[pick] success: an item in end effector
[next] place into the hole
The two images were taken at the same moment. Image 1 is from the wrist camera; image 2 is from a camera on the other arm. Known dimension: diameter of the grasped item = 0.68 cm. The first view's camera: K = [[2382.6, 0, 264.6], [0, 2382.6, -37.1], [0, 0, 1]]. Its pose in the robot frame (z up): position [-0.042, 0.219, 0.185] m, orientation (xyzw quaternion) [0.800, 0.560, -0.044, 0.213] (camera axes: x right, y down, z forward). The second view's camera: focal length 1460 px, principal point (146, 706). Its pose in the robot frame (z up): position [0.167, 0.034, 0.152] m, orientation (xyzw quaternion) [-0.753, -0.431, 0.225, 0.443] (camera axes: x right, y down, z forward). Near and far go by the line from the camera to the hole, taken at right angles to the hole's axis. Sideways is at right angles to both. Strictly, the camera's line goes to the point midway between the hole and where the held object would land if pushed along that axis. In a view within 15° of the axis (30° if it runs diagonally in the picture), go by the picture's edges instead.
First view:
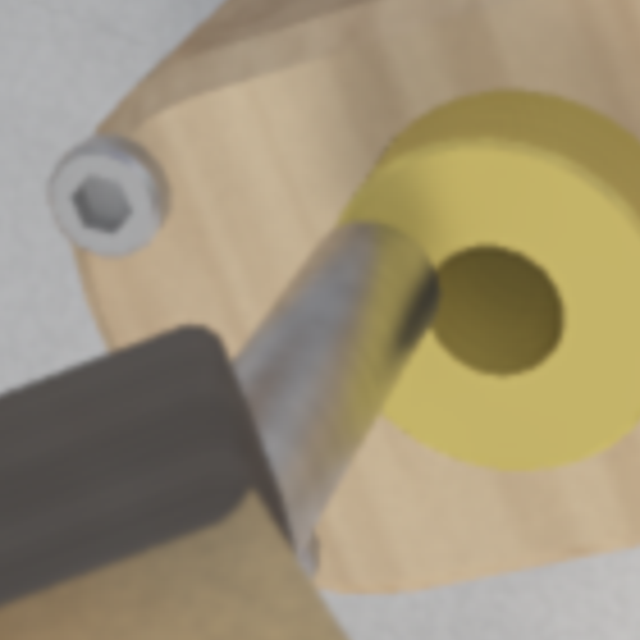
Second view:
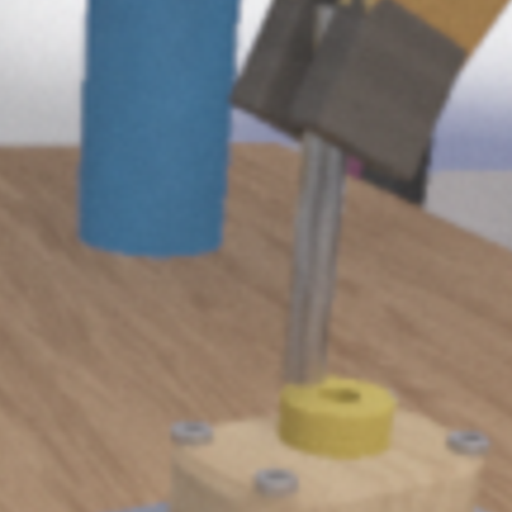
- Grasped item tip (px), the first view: (372, 285)
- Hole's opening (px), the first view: (494, 311)
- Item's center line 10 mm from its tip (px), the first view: (313, 377)
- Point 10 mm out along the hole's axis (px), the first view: (445, 404)
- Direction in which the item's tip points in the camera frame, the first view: [0.31, -0.29, 0.91]
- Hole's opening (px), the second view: (338, 394)
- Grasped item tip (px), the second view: (302, 379)
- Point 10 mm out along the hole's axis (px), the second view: (345, 331)
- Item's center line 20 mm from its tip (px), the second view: (315, 247)
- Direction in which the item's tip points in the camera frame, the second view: [-0.04, 0.86, 0.51]
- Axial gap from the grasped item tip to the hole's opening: 2.0 mm
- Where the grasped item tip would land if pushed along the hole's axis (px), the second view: (301, 392)
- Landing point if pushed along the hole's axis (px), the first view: (383, 268)
